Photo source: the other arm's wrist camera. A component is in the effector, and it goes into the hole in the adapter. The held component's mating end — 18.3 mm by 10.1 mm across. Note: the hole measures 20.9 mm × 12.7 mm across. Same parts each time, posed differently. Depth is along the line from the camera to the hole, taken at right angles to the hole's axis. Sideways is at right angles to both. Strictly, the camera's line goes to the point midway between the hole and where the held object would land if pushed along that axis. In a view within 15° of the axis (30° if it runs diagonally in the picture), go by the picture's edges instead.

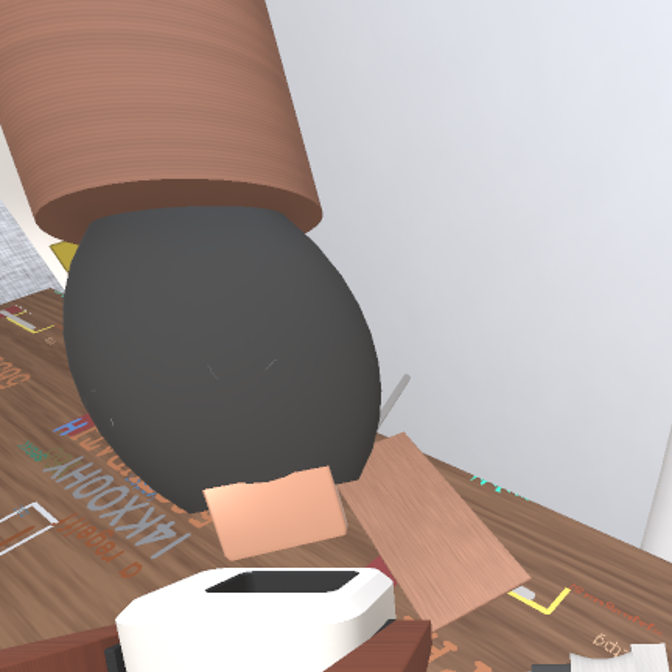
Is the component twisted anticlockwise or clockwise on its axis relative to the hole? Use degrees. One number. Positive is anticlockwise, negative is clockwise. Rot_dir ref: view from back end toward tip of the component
20
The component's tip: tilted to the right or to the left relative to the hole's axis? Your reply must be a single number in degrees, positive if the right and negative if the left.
9
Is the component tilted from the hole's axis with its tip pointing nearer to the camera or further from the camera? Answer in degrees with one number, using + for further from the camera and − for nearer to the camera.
-7
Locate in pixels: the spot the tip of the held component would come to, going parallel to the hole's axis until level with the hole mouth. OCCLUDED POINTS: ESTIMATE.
(297, 580)

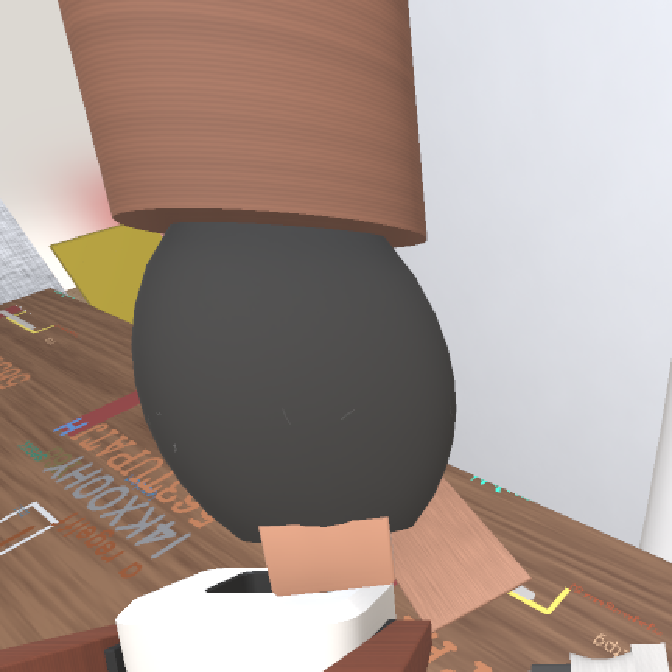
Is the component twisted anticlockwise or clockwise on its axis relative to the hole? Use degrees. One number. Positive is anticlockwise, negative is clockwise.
16
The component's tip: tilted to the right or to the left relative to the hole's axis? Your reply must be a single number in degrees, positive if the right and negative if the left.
3
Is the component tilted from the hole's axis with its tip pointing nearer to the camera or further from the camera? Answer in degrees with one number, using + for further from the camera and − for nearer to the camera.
7
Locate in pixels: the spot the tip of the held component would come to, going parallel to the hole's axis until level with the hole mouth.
(339, 584)

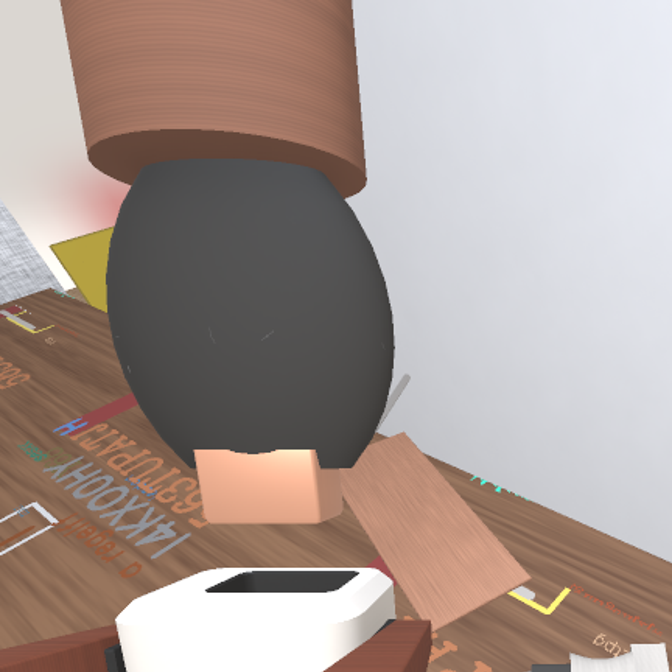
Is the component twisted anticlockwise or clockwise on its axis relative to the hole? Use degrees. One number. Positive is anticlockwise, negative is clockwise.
0
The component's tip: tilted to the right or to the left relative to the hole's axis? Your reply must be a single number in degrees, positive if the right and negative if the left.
0
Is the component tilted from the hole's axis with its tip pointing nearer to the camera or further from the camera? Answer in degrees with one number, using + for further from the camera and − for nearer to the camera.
0
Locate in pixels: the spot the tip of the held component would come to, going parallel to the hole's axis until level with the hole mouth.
(286, 581)

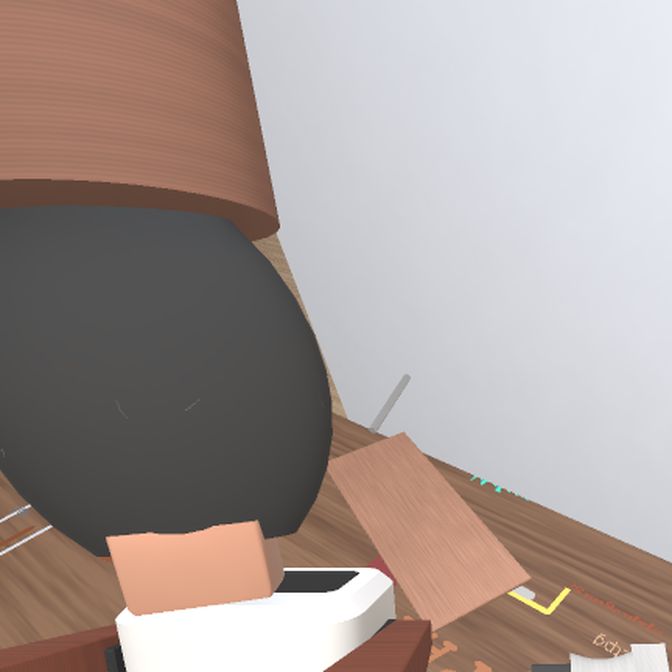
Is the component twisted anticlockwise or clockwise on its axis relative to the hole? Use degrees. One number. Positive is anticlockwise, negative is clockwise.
16
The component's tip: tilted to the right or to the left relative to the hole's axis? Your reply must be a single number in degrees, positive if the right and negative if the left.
4
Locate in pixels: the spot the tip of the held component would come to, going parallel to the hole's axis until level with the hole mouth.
(215, 601)

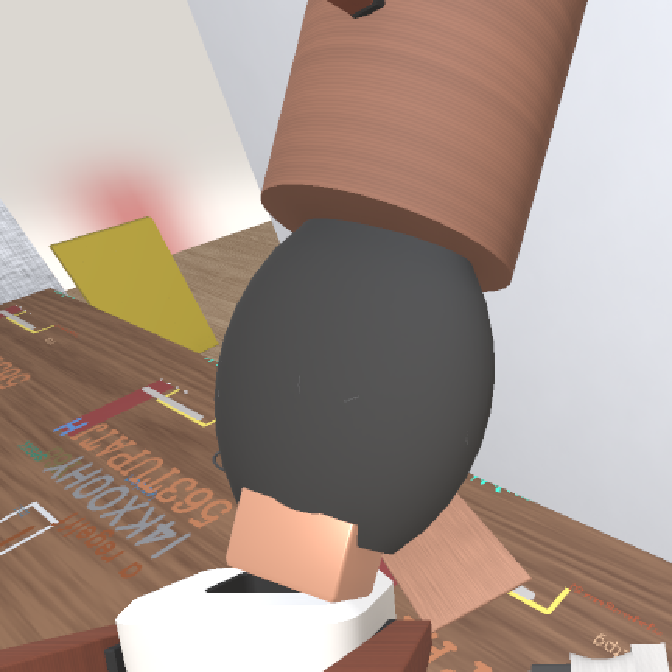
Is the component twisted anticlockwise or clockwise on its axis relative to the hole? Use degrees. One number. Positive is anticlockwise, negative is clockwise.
-13
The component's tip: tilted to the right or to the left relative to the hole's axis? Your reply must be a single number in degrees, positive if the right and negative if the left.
-19
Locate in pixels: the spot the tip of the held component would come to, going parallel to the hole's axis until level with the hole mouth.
(302, 602)

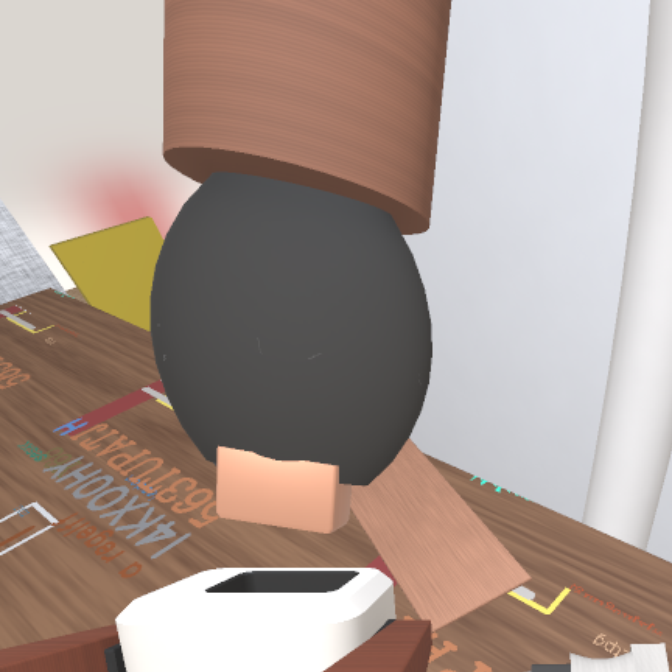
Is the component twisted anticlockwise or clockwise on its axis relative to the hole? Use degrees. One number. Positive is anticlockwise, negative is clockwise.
4
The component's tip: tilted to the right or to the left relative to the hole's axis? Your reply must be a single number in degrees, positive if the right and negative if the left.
-9
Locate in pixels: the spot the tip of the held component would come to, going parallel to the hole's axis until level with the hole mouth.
(293, 576)
